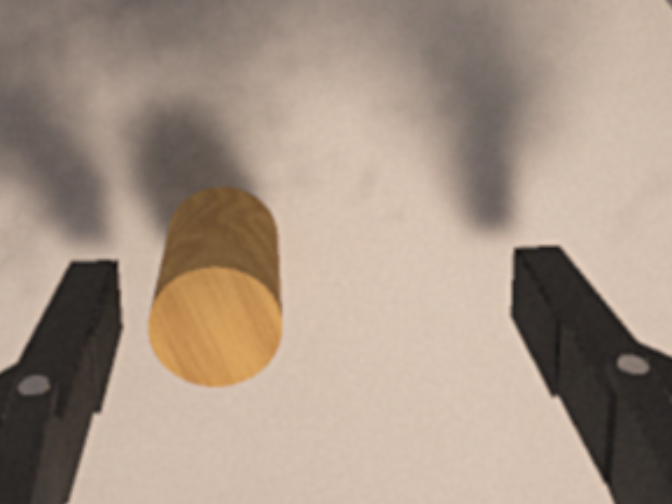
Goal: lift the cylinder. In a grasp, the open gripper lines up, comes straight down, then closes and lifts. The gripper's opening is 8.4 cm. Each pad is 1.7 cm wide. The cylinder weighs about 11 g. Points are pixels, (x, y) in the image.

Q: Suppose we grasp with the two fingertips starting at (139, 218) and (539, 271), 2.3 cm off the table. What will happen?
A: A finger catches its edge, and pushes it aside.
